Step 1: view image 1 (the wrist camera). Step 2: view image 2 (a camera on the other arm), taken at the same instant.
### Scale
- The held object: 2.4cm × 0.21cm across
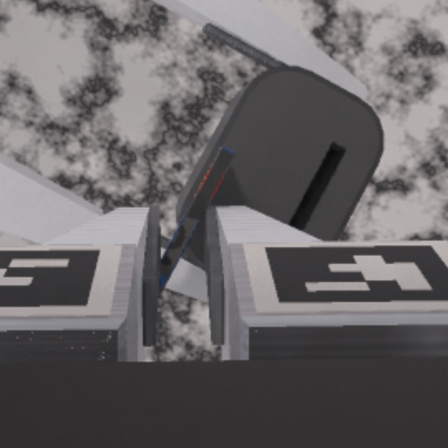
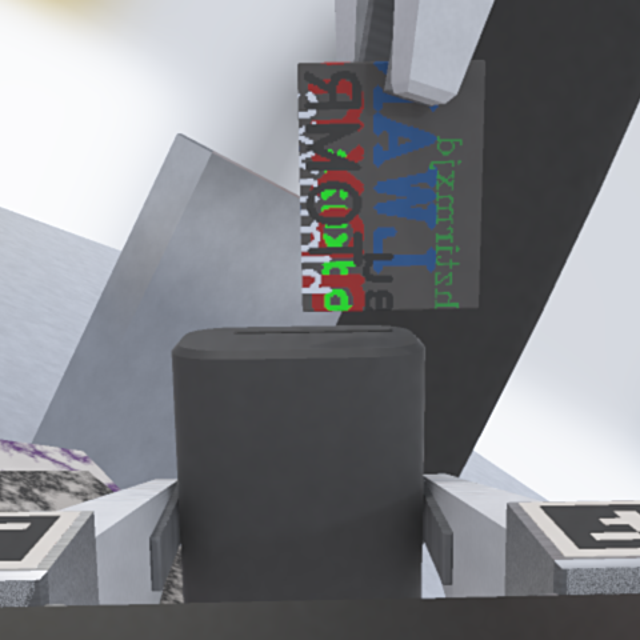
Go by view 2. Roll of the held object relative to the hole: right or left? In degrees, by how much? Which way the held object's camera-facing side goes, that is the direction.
0.4 degrees right

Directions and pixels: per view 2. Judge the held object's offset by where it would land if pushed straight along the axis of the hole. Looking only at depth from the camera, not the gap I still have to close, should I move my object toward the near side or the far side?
Toward the far side.

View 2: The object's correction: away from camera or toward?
Away from the camera.

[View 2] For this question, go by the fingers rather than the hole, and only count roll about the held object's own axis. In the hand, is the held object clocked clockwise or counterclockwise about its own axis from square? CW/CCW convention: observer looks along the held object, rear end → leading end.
Clockwise

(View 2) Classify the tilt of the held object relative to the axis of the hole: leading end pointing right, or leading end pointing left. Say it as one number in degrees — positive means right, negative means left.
+0.2

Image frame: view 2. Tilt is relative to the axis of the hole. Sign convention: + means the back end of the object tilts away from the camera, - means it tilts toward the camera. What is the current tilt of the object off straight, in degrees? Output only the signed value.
-2.2

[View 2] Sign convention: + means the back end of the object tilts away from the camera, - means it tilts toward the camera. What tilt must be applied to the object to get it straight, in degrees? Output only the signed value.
+2.2

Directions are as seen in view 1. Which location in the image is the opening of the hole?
(303, 212)

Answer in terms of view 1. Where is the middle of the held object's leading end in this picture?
(187, 223)

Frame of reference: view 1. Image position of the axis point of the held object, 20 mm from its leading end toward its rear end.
(186, 228)

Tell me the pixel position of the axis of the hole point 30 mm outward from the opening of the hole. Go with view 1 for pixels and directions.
(330, 224)

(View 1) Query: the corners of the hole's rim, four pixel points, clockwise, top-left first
(333, 142), (346, 149), (274, 283), (261, 275)

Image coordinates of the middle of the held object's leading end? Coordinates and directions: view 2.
(390, 309)

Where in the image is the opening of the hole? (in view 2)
(314, 331)

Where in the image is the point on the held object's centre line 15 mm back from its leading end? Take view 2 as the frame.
(390, 197)

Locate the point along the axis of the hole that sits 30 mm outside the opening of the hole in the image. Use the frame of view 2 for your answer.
(311, 130)

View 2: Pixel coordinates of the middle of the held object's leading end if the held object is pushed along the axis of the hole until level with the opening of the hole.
(389, 347)

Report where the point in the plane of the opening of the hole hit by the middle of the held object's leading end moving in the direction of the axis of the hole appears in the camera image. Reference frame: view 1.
(187, 221)
